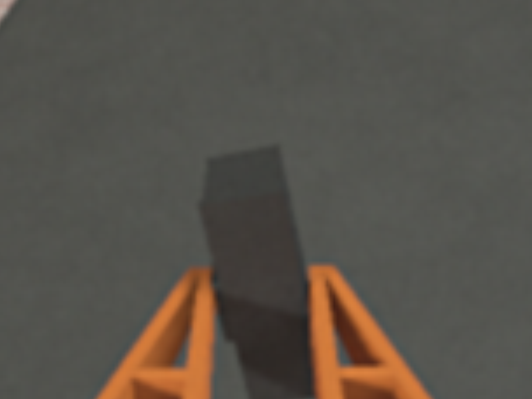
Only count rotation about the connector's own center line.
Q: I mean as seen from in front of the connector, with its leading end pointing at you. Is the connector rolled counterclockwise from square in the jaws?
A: No
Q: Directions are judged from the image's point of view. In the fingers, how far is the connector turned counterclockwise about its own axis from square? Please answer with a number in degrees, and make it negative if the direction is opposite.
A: 11
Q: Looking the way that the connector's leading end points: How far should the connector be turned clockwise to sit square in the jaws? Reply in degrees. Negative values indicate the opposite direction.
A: 11
